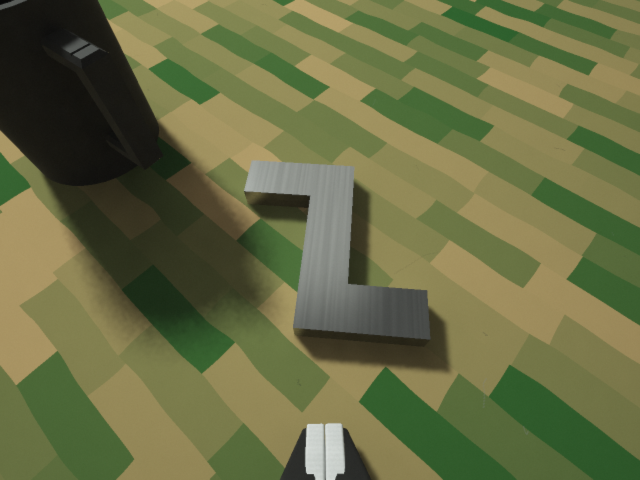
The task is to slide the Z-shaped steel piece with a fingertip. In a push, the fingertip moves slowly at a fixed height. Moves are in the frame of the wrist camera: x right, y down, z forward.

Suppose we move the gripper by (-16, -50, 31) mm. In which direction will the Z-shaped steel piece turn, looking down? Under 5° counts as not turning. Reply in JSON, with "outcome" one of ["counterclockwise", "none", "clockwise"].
{"outcome": "clockwise"}

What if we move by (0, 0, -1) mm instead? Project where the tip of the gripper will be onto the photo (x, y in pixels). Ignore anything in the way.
(324, 432)

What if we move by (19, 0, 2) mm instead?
(375, 427)

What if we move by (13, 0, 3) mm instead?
(358, 426)

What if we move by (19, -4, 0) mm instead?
(377, 419)
